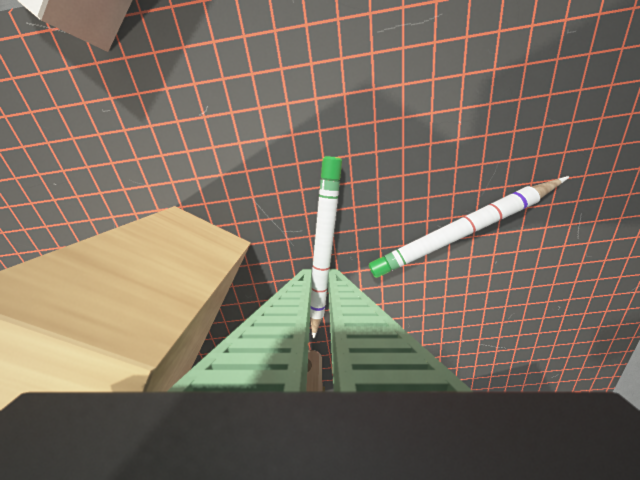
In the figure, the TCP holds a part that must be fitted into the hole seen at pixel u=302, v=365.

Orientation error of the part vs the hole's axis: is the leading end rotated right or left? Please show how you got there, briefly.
Leading end at [313, 337]
50 mm back along its center line: [322, 258]
If it were straight, that would be at [312, 260]
The difference has a component of 9.5 px right
At about 1.98 px/mm, that's 9.5 / 1.98 = 4.8 mm
Its tail end leans asin(4.8 / 50) = 6° that way, so its leading end points left
So: left

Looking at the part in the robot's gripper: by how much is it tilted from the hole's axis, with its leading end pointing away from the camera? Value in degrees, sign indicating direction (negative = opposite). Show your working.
Leading end at [313, 337]
50 mm back along its center line: [322, 258]
If it were straight, that would be at [312, 260]
The difference has a component of 1.9 px farther from the camera
At about 0.9 px/mm, that's 1.9 / 0.9 = 2.1 mm
Its tail end leans asin(2.1 / 50) = 2° that way, so its leading end points closer to the camera
So: -2

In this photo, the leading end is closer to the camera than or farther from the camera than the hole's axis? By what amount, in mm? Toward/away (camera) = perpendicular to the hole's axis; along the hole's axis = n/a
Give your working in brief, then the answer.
Leading end at [313, 337], hole at [302, 365]
Gap along the axis ≈ 17.0 mm
Pushed straight in, it lands at [314, 358]
Its miss has a component of 6.2 px farther from the camera
Scale that way ≈ 1.46 px/mm
Offset = 6.2 / 1.46 = 4.2 mm
So: farther, 4.2 mm
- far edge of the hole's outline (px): [302, 357]
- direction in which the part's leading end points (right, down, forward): [-0.09, 0.94, 0.32]
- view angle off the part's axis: 47°
